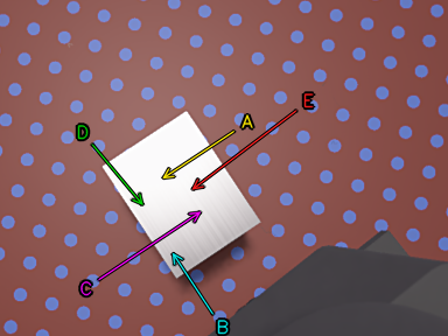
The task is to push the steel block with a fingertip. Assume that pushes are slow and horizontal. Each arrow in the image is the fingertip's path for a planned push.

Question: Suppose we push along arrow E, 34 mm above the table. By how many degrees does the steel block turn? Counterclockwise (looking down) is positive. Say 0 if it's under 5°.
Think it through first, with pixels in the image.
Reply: The push goes from [296, 110] to [193, 188].
In the image, it goes mostly left.
The center of mass is at [181, 198].
The push's line passes through the center of mass.
Pushing left, through the center of mass, slides it with almost no turn.
Answer: 0
